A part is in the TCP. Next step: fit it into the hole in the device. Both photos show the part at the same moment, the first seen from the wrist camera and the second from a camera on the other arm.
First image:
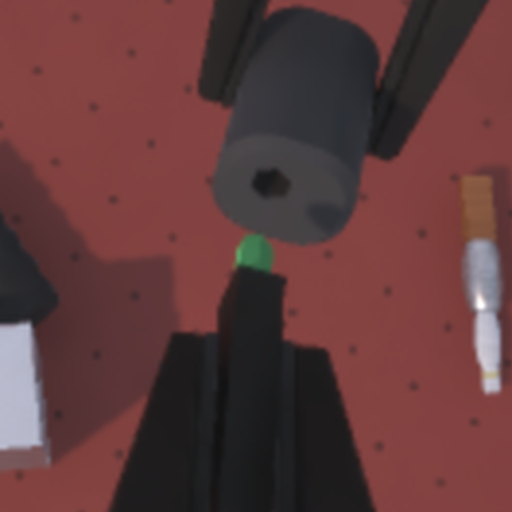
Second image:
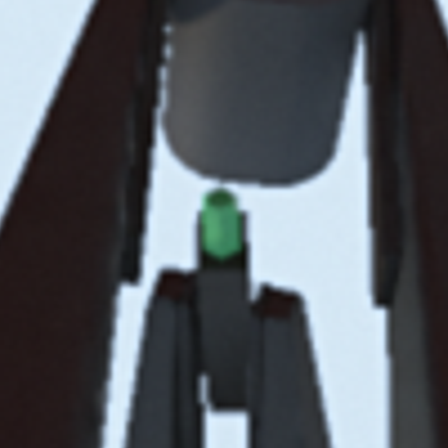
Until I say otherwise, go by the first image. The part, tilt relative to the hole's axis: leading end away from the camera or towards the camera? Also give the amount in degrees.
towards, 1°
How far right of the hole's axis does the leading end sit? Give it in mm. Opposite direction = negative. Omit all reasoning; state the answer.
-0.2
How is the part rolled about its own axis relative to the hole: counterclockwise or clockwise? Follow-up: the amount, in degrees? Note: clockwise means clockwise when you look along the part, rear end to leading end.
Unclear from this view: probably between 17° clockwise and 13° counterclockwise. A closer look or another angle would help.
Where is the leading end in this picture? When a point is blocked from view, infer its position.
[255, 242]
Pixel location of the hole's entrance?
[271, 184]
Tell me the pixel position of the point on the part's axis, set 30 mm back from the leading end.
[239, 453]
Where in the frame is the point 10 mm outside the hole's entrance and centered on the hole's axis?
[257, 241]
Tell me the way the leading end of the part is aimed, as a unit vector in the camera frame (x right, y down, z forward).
[-0.05, -0.57, 0.82]
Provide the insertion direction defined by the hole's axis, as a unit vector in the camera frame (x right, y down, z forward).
[0.05, -0.54, 0.84]
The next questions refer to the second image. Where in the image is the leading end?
[219, 197]
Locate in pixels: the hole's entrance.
[229, 139]
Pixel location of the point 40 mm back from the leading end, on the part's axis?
[231, 386]
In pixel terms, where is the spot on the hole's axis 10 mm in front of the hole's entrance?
[222, 197]
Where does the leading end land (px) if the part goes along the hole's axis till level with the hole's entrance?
[227, 138]
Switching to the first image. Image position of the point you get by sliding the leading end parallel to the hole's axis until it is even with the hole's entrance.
[269, 184]
